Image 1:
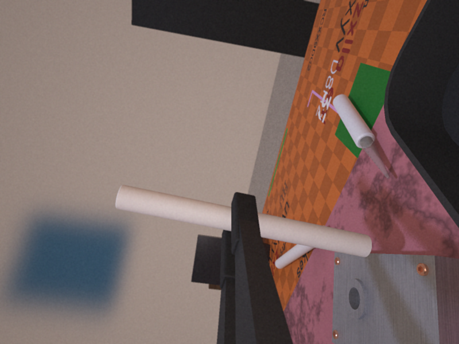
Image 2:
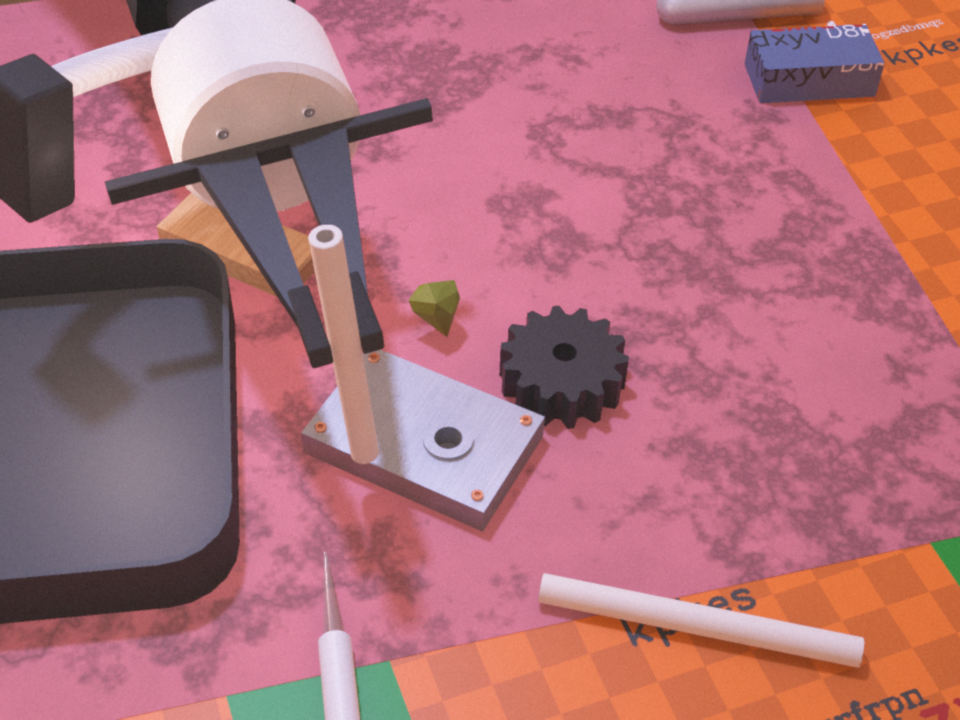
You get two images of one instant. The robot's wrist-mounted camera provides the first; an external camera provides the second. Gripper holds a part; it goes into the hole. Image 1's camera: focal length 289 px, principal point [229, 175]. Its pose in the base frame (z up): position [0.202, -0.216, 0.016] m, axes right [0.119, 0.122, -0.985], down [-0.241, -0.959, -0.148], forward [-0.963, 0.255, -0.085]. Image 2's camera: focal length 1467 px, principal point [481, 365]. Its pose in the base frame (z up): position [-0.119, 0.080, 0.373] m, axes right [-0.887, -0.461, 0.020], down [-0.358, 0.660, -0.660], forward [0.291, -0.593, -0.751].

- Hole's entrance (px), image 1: [354, 298]
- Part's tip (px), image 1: [364, 245]
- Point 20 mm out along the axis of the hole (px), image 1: [317, 294]
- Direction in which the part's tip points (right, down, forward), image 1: [0.97, 0.21, 0.12]
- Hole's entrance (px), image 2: [448, 437]
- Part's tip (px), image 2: [364, 452]
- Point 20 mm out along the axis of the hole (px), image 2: [448, 404]
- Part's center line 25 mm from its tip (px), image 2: [357, 411]
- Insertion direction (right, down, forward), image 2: [-0.02, 0.66, 0.75]
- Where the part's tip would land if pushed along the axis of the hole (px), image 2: [365, 464]
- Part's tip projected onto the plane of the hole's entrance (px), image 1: [378, 247]
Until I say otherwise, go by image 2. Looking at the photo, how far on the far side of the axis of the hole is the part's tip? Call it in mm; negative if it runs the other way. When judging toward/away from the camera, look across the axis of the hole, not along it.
-11.5
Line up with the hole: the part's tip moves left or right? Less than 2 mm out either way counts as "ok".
Right
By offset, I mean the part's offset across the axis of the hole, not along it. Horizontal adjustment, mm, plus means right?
31.9 mm
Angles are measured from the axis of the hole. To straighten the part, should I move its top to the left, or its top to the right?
Top to the right
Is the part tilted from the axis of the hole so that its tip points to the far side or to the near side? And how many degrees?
1° to the far side
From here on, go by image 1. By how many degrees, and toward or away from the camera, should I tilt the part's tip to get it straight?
3 degrees, toward the camera.
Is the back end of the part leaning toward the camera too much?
Yes
